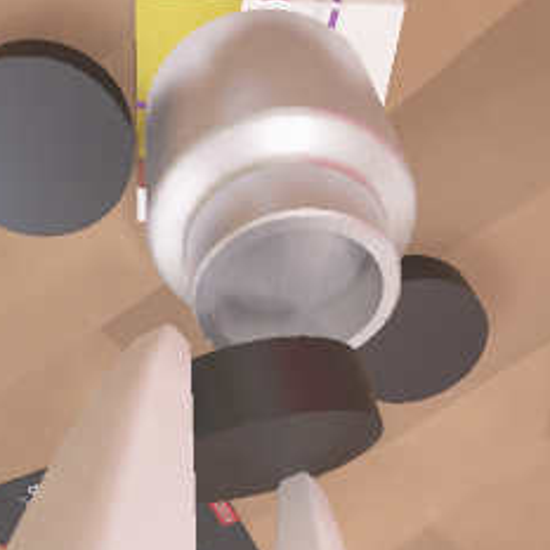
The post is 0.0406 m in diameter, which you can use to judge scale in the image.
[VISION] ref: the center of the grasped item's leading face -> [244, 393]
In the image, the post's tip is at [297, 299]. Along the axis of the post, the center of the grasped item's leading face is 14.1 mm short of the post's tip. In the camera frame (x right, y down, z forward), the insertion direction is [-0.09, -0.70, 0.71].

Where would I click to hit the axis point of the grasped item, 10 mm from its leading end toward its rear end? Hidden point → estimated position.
[257, 443]

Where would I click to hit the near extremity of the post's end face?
[287, 217]

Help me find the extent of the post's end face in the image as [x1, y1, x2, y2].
[195, 216, 398, 368]

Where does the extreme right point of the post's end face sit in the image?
[398, 282]

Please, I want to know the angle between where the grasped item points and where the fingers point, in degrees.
26 degrees

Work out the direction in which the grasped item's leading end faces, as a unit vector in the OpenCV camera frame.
[-0.23, -0.87, 0.43]

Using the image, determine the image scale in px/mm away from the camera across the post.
3.8

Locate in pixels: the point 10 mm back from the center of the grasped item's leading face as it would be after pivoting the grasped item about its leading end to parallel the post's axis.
[249, 435]

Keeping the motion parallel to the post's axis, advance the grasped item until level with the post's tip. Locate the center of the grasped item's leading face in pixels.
[237, 339]

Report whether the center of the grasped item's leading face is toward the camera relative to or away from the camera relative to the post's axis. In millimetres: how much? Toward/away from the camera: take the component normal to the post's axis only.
Away, 8 mm

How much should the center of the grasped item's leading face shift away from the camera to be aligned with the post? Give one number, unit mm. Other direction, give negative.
-8

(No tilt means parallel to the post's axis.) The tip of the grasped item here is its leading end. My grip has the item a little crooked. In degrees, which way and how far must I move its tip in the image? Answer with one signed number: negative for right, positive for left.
-6°

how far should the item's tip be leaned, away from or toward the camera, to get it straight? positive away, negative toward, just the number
+20°
